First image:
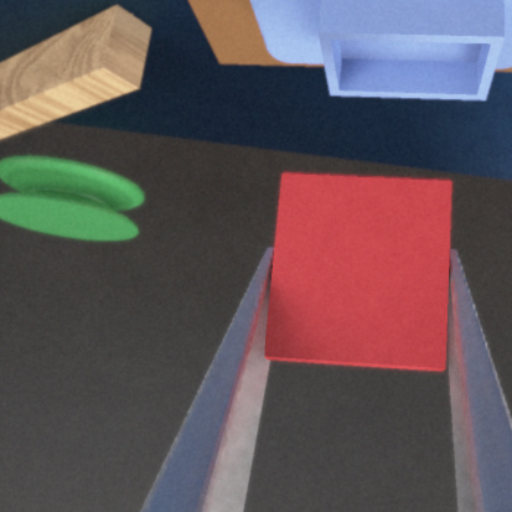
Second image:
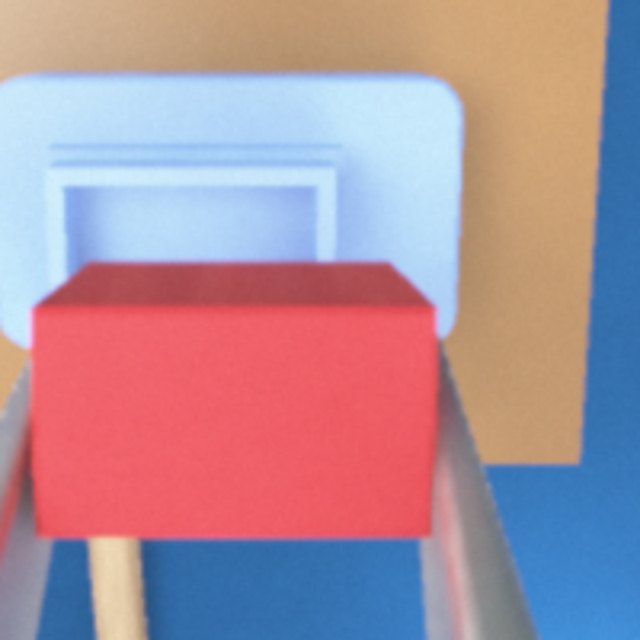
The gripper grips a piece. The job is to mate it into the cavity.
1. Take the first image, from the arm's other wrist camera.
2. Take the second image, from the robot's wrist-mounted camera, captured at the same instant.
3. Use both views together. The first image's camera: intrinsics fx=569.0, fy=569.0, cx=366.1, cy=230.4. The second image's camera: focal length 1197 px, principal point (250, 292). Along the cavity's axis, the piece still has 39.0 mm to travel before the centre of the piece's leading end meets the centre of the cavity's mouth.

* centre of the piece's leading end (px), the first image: (368, 188)
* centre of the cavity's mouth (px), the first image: (408, 69)
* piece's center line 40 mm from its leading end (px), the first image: (358, 345)
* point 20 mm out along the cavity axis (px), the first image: (405, 131)
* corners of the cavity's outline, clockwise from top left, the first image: (330, 39), (490, 43), (477, 94), (339, 90)
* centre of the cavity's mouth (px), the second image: (191, 261)
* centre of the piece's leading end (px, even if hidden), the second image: (240, 346)
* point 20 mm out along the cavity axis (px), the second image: (183, 286)
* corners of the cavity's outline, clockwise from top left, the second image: (63, 186), (317, 185), (316, 334), (68, 334)
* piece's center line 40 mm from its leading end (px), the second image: (234, 414)
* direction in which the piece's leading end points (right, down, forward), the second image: [0.01, -0.13, 0.99]
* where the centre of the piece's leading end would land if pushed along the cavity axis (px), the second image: (244, 285)
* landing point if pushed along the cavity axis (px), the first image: (376, 59)
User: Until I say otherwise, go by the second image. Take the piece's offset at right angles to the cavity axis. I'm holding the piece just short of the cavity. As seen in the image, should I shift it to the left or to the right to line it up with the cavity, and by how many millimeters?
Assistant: To the left, 9.0 mm
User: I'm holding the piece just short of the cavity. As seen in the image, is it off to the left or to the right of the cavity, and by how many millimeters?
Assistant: To the right, 9.0 mm
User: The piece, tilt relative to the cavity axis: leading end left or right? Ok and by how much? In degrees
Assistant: 0°
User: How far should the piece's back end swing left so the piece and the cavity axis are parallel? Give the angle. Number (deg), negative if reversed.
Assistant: 0
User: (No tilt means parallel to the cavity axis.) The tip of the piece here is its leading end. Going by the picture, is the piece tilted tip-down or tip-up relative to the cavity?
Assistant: tip-down
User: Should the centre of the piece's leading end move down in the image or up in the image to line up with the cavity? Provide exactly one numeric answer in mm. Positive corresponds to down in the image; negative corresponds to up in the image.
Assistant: -4.3
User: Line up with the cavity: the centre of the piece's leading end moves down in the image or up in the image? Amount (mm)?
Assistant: up, 4.3 mm
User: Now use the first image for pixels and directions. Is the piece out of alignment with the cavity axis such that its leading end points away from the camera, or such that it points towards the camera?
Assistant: towards
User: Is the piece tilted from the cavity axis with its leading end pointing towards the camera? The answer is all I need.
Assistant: yes
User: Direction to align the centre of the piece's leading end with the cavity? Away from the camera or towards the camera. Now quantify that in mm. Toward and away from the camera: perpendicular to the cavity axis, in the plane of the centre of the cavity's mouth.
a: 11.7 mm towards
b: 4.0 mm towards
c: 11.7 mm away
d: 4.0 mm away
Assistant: d
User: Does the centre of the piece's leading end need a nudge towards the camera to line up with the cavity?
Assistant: no
